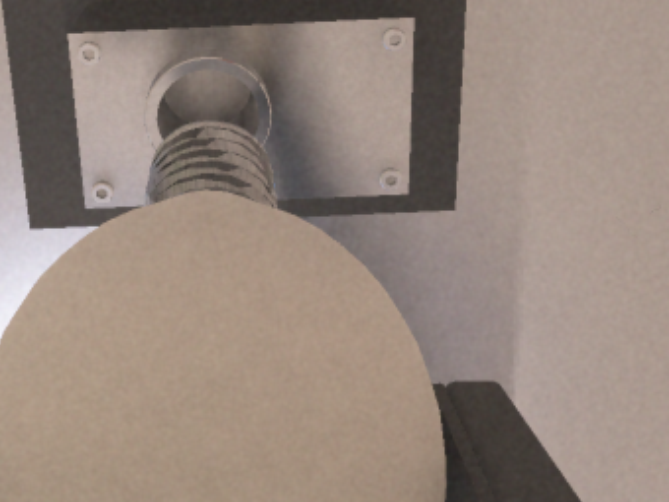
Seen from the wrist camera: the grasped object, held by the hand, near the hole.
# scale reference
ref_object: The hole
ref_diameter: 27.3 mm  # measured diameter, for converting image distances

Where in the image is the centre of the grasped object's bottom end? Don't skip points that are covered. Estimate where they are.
(210, 171)
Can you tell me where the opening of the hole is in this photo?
(207, 118)
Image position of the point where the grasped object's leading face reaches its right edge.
(266, 170)
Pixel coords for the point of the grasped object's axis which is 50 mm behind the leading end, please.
(208, 367)
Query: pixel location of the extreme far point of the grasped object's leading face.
(212, 218)
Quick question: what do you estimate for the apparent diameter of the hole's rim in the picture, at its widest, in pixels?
102 px
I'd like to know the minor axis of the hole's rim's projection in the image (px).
94 px
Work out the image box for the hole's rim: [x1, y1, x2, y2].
[156, 70, 258, 164]
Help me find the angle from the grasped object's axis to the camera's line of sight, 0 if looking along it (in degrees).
32.7°
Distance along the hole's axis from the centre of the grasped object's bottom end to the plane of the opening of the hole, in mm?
39.2 mm
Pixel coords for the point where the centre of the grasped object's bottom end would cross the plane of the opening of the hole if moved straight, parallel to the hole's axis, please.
(208, 101)
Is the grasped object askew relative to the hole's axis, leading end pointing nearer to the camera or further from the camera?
nearer
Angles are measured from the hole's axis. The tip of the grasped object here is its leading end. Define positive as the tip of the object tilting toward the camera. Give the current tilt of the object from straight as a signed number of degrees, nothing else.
5.3
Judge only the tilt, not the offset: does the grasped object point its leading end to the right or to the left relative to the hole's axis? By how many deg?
right, 1.5°
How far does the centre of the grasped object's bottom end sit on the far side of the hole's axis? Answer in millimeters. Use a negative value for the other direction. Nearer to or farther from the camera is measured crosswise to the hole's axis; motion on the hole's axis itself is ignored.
-4.7
